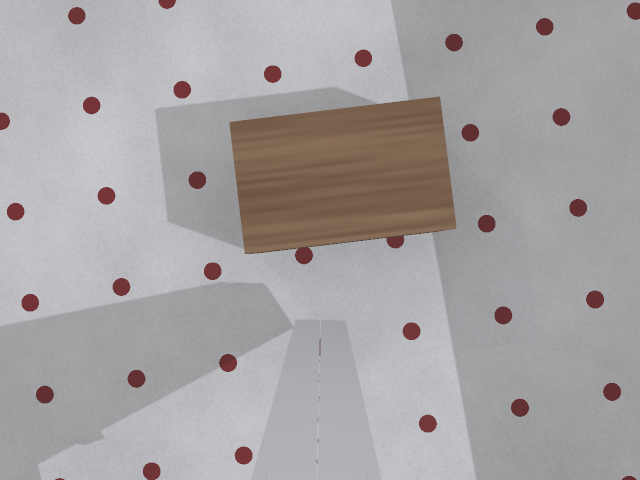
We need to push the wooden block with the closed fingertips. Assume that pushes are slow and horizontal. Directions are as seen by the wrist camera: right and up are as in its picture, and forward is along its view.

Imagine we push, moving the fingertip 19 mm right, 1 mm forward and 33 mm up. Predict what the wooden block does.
It slides, and turns counterclockwise by about 25° (seen from above).
